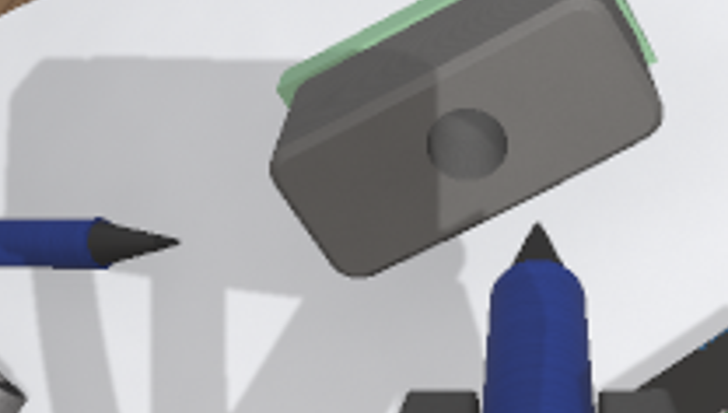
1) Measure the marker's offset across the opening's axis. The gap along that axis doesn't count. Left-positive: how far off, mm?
-10.0 mm
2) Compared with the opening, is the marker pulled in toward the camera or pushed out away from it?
Pulled in
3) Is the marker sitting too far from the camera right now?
No
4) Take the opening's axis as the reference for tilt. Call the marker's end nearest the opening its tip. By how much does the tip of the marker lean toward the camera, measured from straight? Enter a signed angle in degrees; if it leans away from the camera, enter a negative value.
-3°
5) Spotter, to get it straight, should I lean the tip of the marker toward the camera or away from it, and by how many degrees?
Toward the camera, 3°
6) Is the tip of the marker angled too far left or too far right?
Too far right
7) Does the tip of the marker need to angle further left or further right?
Further left
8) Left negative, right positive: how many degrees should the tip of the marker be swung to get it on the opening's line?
-3°
